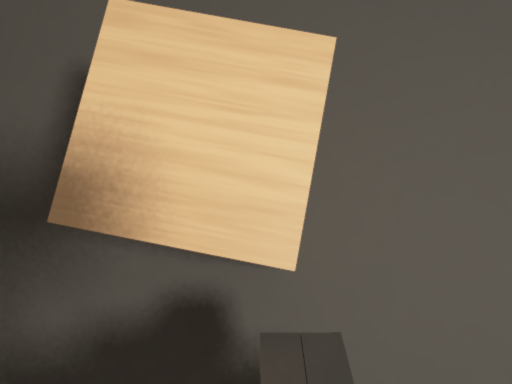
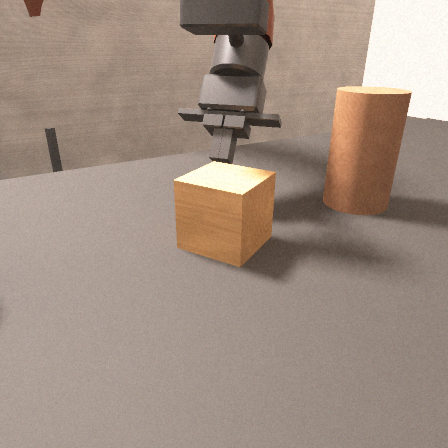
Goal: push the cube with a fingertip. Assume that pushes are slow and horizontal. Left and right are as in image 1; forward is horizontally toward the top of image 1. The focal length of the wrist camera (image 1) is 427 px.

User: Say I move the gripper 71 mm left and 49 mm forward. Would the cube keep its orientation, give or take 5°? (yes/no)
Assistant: no
